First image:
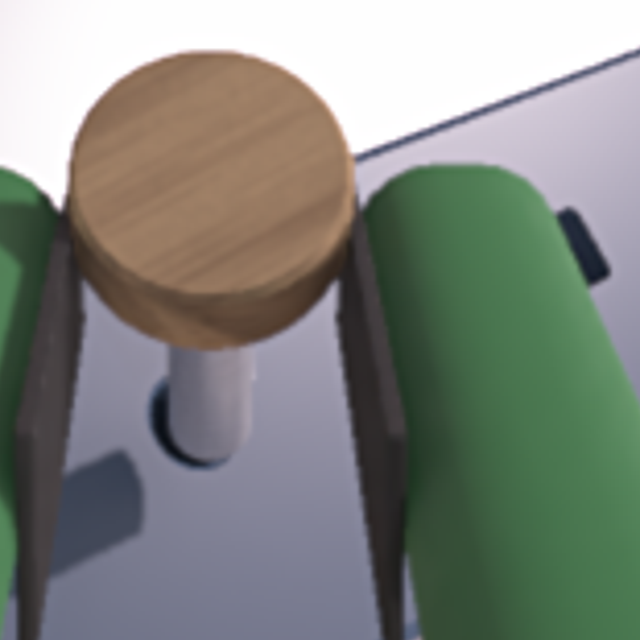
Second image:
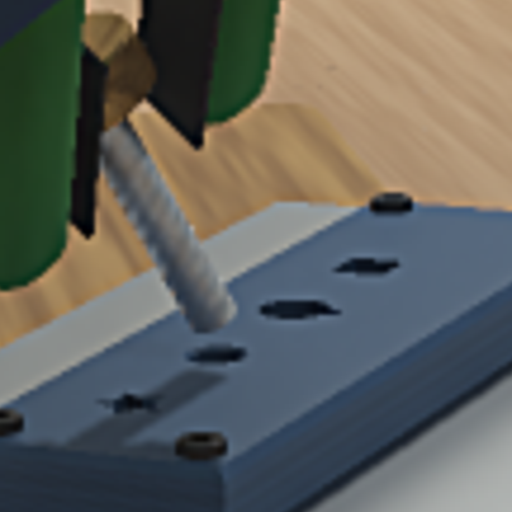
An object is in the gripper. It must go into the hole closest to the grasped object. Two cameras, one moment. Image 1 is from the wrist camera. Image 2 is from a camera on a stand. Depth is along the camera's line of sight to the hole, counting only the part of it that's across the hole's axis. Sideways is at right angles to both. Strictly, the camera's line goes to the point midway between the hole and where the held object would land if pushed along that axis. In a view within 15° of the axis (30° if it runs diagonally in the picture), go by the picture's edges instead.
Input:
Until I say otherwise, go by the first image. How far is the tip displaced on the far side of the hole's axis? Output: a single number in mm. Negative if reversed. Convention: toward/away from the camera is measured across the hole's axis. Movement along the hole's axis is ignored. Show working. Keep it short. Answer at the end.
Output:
The first image: tip at (210, 421), hole at (193, 420)
The second image: tip at (214, 318), hole at (215, 354)
Let g be the gap along the axis, d the offset away from the first image's camera, and s the offset downward in the first image
s ≈ 0.8 mm
In the first image it looks 1.0 mm out along the axis: 0.58 g + 0.82 d = 1.0
In the second image it looks 4.3 mm out along the axis: 0.96 g + 0.26 d - 0.09 s = 4.3
Solving: g = 5.2 mm, d = -2.5 mm
So: -2.5
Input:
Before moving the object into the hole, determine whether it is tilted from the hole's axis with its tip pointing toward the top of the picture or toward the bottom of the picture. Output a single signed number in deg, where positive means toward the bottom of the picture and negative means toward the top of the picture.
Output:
18
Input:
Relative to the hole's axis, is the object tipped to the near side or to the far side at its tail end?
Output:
near side
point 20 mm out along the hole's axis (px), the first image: (333, 321)
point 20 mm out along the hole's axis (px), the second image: (209, 189)
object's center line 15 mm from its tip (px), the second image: (157, 218)
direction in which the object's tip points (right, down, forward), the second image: [0.45, 0.75, 0.48]
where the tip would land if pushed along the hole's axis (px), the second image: (215, 360)
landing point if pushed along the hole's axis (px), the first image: (176, 445)
